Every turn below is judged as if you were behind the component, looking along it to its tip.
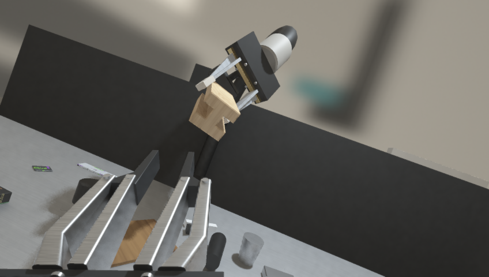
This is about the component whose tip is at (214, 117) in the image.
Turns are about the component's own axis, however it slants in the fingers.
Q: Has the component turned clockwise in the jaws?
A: Yes
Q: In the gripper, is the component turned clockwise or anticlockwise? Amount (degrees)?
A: Clockwise, 21°
